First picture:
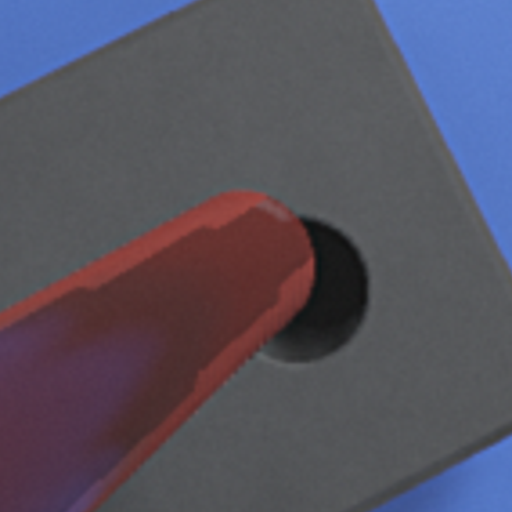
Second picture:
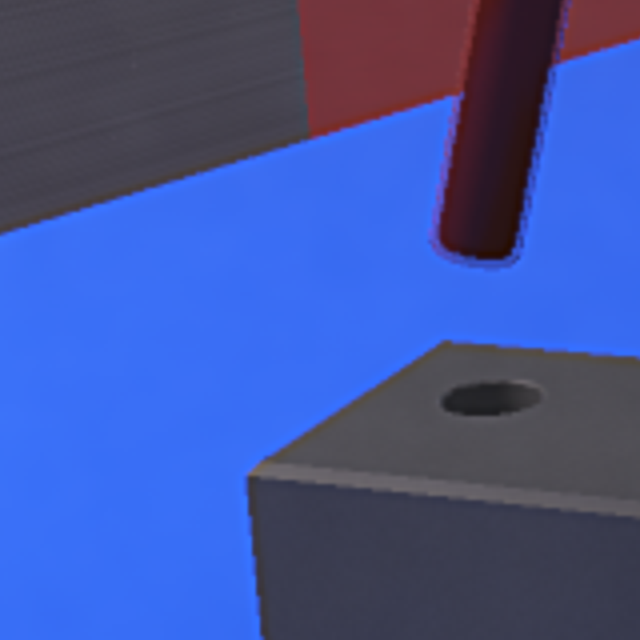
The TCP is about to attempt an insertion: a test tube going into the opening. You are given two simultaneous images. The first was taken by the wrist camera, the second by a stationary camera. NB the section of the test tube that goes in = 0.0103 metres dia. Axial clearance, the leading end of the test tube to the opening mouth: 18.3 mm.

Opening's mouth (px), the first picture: (297, 290)
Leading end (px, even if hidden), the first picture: (246, 261)
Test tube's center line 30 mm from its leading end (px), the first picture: (92, 374)
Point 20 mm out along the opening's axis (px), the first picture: (281, 305)
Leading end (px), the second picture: (474, 253)
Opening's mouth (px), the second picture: (492, 397)
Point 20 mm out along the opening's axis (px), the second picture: (480, 229)
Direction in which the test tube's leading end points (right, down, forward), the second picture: [-0.22, 0.94, 0.27]
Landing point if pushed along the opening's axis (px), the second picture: (485, 409)
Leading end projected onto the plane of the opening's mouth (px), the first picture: (266, 253)
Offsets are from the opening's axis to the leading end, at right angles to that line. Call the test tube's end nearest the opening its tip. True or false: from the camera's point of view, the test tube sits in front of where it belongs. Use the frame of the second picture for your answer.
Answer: True
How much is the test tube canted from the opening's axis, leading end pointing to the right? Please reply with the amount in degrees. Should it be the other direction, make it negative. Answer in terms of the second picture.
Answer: -14
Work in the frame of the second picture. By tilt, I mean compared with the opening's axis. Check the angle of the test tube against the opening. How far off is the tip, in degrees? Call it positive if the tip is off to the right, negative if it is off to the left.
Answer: -14°
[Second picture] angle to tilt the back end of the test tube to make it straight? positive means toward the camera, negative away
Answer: -3°
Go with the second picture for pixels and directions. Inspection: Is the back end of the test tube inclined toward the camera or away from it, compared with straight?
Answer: The back end is inclined 3° toward the camera.
